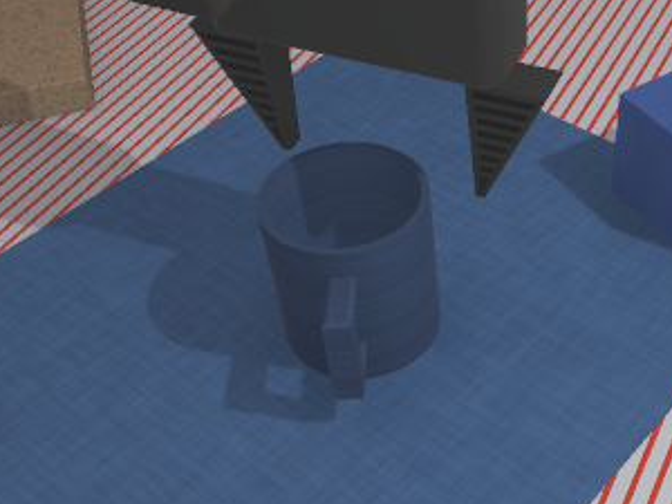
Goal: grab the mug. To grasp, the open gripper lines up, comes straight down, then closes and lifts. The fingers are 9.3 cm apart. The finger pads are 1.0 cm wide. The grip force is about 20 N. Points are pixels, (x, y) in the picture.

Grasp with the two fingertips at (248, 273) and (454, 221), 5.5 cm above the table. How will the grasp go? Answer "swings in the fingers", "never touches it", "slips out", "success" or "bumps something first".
success
